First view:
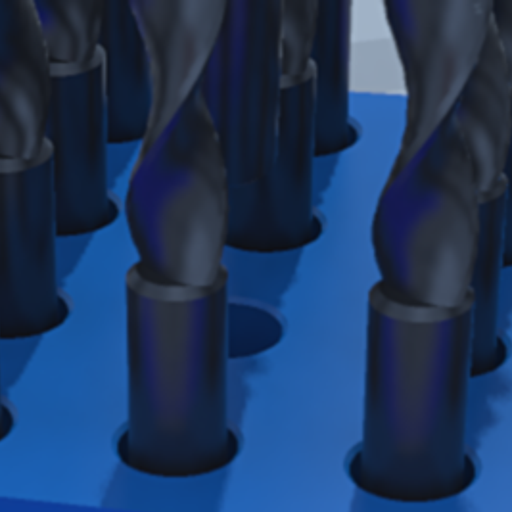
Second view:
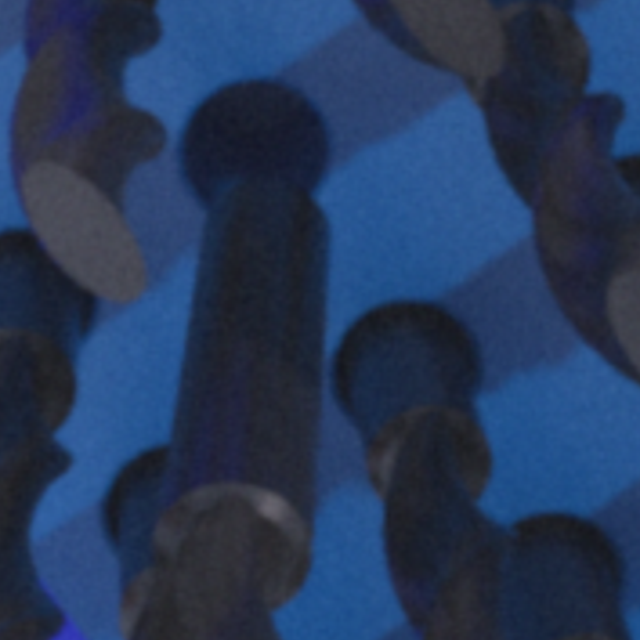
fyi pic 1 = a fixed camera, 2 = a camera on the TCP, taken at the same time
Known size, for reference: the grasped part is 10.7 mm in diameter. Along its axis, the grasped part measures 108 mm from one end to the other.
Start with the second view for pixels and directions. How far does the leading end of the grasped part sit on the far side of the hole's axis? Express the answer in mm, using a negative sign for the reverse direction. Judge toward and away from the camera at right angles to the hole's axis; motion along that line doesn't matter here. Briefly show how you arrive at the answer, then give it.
The second view: leading end at [267, 231], hole at [255, 152]
The first view: leading end at [227, 164], hole at [224, 327]
Let g be the gap along the axis, d the offset away from the second view's camera, and s the offset to the right in the second view
s ≈ 0.1 mm
In the second view it looks 6.6 mm out along the axis: 0.31 g + 0.95 d = 6.6
In the first view it looks 18.0 mm out along the axis: 0.87 g - 0.3 d + 0.4 s = 18.0
Solving: g = 20.7 mm, d = 0.2 mm
Final answer: 0.2
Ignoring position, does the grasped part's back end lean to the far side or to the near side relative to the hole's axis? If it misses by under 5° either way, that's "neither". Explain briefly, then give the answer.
If it were straight, the grasped part would be seen about 20° from end-on
It's seen about 27° from end-on
Its back end leans 27 - 20 = 7° to the far side, so its leading end points to the near side
Final answer: far side
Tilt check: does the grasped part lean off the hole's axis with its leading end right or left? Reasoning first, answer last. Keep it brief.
Leading end at [267, 231]
50 mm back along its center line: [230, 574]
If it were straight, that would be at [305, 488]
The difference has a component of 87.5 px left
At about 15.24 px/mm, that's 87.5 / 15.24 = 5.7 mm
Its back end leans asin(5.7 / 50) = 7° that way, so its leading end points right
Final answer: right
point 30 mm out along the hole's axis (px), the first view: [226, 87]
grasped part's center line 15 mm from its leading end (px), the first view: [231, 50]
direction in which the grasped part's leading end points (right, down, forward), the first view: [0.09, 0.69, 0.72]
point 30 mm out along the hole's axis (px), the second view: [272, 268]
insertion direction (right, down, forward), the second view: [0.00, -0.24, 0.97]
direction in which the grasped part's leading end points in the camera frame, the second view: [0.09, -0.36, 0.93]
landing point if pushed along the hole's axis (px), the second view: [256, 154]
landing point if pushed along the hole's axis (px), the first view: [226, 327]
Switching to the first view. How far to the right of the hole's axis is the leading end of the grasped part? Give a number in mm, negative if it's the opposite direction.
0.1
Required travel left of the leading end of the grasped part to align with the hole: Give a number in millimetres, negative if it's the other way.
0.1
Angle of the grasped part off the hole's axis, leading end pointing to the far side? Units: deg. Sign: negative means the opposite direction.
9
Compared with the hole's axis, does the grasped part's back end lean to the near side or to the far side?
near side
